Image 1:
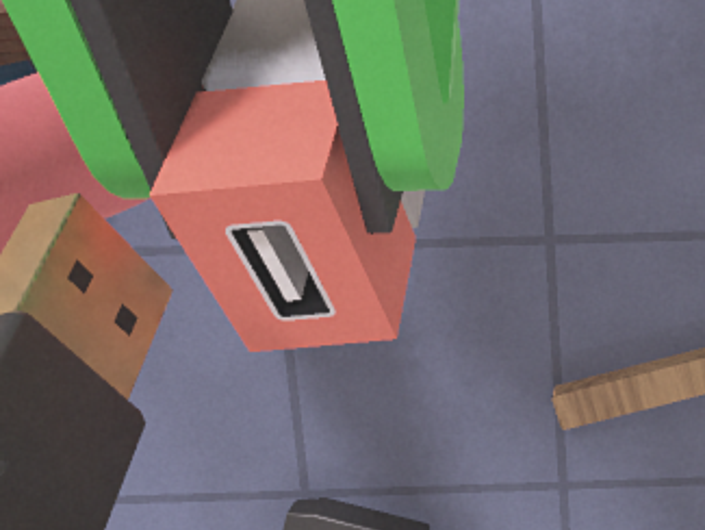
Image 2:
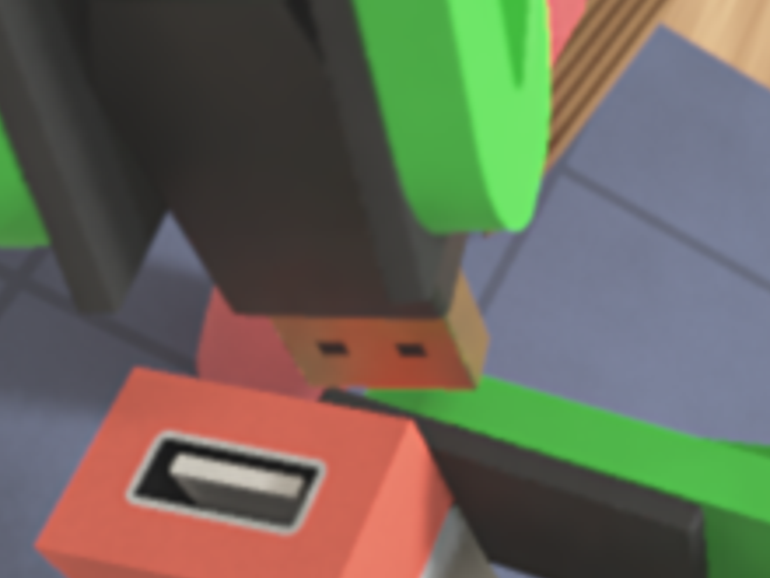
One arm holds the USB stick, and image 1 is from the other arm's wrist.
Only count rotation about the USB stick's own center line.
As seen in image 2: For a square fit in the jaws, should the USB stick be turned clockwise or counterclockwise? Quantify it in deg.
Counterclockwise, 4 degrees
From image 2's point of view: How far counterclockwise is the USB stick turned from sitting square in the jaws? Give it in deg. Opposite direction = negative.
-4
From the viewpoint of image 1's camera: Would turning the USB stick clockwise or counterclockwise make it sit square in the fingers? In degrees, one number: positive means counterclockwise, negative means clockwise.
4
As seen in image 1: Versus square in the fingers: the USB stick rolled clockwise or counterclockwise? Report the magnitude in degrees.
Clockwise, 4 degrees
